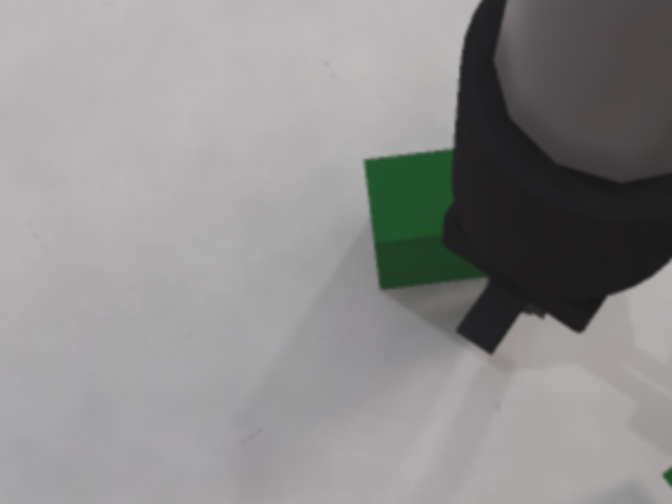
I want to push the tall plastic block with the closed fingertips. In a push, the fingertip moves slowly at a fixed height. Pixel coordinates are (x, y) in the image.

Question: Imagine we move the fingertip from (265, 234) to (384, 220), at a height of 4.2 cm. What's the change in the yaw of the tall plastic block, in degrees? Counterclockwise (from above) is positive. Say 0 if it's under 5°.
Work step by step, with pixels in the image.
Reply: In the image, it goes mostly right.
The center of mass is at (437, 220). Projected to the push's height, it's at (437, 213).
The push's line passes through the center of mass.
Pushing right, through the center of mass, slides it with almost no turn.
Answer: 0
